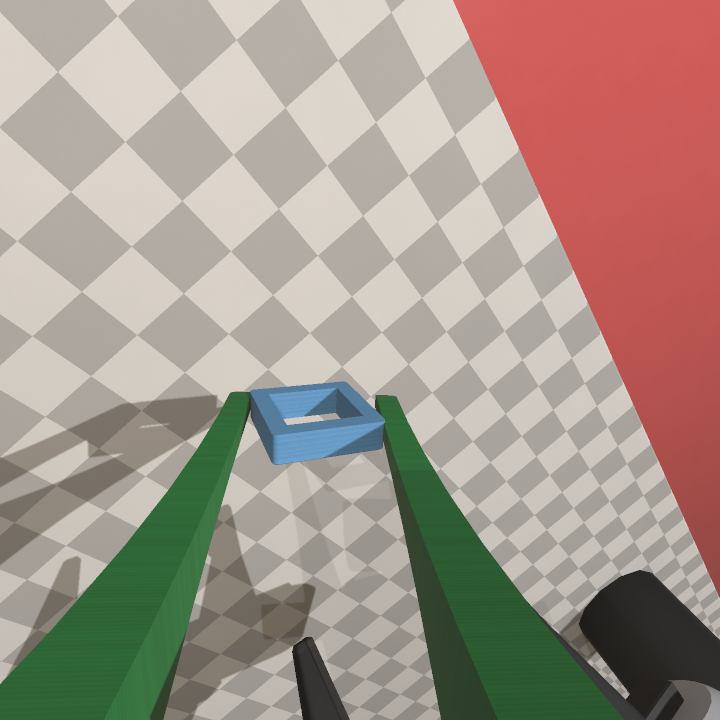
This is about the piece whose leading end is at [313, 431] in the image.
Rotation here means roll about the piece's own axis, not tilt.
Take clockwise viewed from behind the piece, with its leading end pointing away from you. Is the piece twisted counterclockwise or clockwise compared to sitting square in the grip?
Counterclockwise
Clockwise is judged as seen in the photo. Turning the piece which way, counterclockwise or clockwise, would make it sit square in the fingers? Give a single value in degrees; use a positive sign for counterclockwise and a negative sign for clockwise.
-18
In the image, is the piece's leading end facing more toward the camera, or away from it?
Away
